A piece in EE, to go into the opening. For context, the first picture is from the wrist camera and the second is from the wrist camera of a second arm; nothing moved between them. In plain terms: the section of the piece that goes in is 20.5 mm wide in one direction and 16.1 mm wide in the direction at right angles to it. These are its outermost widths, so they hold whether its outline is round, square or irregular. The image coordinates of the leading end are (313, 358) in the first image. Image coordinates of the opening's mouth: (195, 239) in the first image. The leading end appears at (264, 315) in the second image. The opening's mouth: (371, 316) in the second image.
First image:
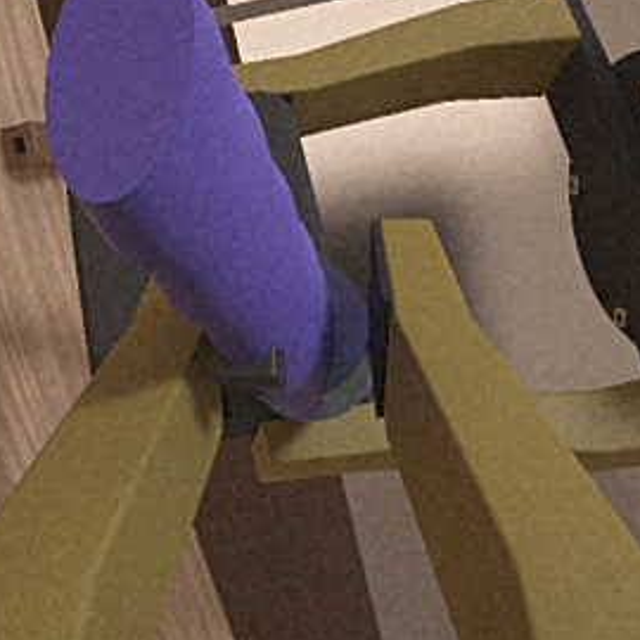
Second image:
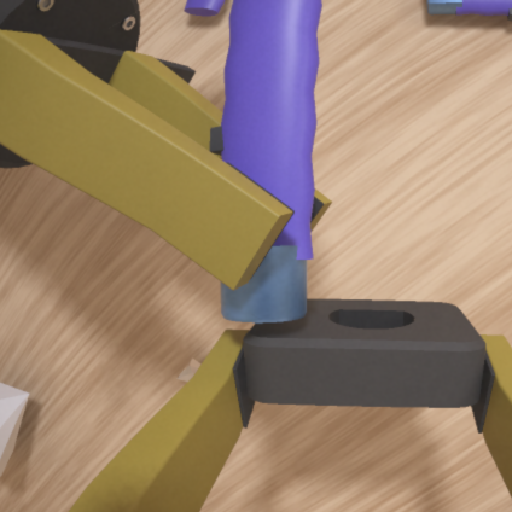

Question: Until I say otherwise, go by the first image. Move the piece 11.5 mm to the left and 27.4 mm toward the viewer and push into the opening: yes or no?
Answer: No. That move goes the wrong way. Tilt the piece's back end 6° to the right, pivoting on its leading end. Turn it 12° anticlockwise, as seen from its back end. Move the piece 11.5 mm to the left and 27.4 mm away from the viewer. Then push it straight in.
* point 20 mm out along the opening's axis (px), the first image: (172, 188)
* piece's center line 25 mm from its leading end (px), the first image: (282, 310)
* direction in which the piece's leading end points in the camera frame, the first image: [0.16, 0.34, 0.92]
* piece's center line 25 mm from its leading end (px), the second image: (264, 209)
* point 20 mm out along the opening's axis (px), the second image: (373, 242)
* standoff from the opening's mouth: 3.9 mm
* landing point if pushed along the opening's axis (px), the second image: (264, 331)
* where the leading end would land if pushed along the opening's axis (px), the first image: (314, 364)
